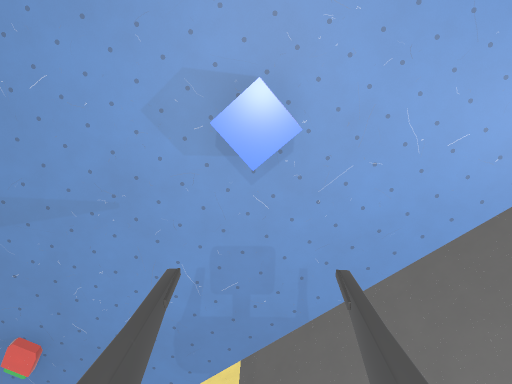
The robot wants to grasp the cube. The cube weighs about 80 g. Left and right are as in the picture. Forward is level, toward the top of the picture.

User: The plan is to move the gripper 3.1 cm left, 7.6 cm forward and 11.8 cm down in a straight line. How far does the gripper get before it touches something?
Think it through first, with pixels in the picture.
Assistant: Path of the gripper's tip: (257, 272) to (221, 105)
Height above the table: 11.7 cm to -0.1 cm
After 10.1 cm, a finger hits the cube at (292, 141).
Answer: About 10.1 cm
